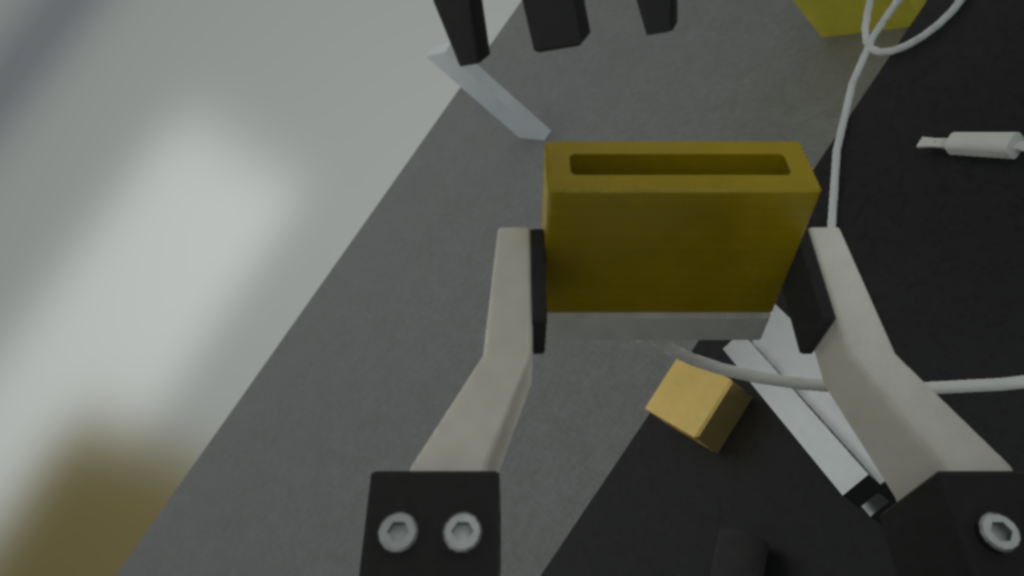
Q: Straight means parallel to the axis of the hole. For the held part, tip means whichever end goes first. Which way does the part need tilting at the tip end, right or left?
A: Left
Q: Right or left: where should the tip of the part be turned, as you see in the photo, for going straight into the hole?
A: left
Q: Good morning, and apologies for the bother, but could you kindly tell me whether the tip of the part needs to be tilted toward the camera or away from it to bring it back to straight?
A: Away
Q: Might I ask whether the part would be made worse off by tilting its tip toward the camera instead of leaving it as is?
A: Yes
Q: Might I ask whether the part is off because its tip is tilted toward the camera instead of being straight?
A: Yes
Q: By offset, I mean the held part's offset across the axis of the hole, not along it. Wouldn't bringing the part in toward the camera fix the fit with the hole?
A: No
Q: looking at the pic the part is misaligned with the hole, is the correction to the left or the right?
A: to the right
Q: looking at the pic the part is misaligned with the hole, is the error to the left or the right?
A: to the left
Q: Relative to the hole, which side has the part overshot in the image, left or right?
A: Left
